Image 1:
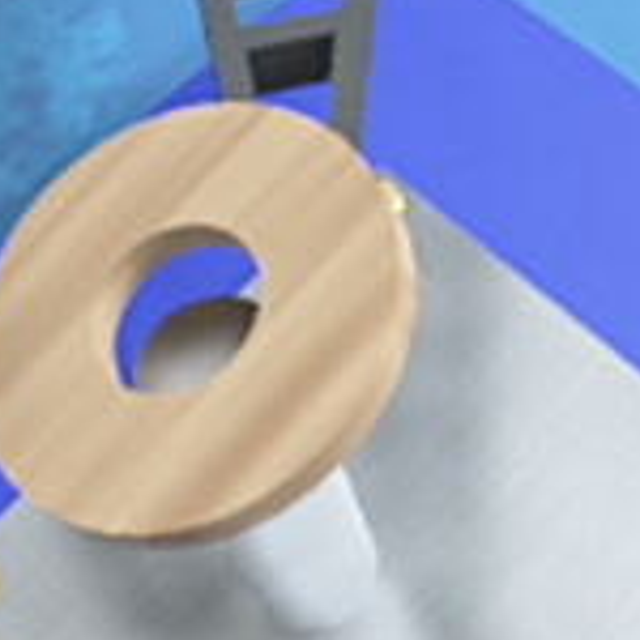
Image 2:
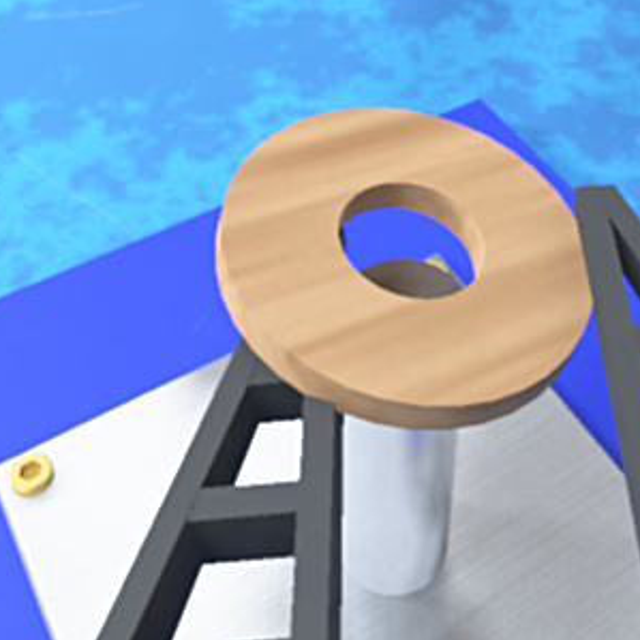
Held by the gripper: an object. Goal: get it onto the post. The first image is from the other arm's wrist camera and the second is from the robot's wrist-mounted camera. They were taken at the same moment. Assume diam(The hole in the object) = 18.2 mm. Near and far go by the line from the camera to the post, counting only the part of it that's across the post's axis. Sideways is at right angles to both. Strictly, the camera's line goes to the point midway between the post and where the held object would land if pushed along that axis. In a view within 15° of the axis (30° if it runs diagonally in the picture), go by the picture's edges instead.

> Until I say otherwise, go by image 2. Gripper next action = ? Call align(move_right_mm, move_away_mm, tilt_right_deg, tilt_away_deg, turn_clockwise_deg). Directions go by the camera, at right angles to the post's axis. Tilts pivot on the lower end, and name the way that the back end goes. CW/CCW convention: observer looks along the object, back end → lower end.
align(0.2, -0.2, -11, -1, 0)
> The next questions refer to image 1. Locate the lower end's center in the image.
(195, 328)
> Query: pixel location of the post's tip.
(212, 367)
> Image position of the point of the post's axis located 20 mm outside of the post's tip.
(164, 267)
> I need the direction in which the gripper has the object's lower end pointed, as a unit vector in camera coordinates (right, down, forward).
[0.22, 0.29, 0.93]
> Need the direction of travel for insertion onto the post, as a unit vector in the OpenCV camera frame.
[0.03, 0.35, 0.94]
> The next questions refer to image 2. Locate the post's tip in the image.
(403, 310)
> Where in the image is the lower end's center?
(403, 263)
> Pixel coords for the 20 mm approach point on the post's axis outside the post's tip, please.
(407, 199)
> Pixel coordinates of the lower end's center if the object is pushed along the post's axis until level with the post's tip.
(401, 308)
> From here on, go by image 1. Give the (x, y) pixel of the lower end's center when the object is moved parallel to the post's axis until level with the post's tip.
(214, 368)
